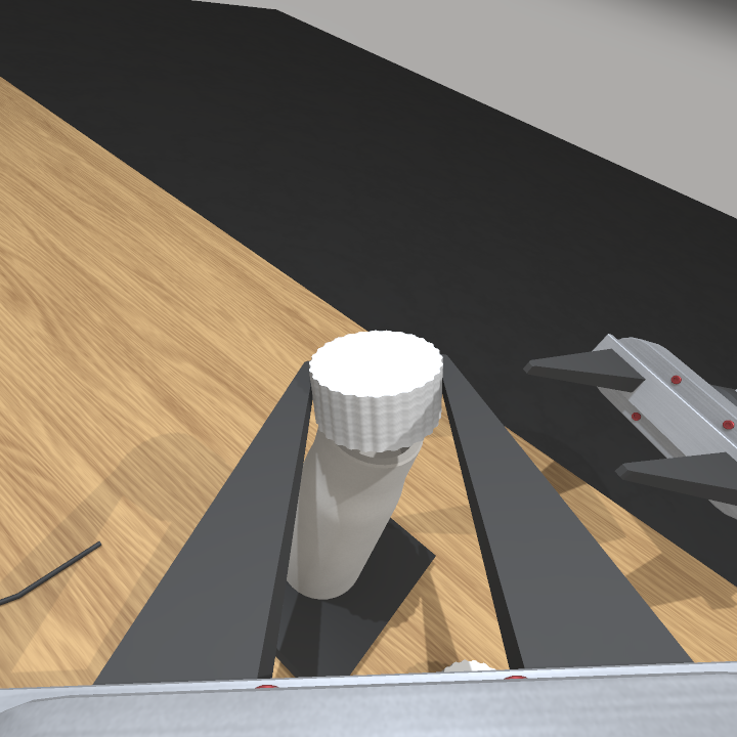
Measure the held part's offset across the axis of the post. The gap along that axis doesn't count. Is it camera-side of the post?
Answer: Yes.
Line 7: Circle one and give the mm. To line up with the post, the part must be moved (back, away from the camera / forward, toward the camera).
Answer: Back, away from the camera, 1.6 mm
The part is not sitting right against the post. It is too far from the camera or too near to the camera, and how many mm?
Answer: Too near to the camera, by 1.6 mm.
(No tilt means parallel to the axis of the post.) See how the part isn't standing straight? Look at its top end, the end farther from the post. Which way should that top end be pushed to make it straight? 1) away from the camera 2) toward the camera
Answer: 2
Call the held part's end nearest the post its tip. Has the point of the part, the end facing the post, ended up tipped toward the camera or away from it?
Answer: Toward the camera
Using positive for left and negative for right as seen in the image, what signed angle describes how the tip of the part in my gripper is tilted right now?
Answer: -19.5°
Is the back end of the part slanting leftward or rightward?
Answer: It slants leftward.
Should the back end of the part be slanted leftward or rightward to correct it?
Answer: It should be slanted rightward.
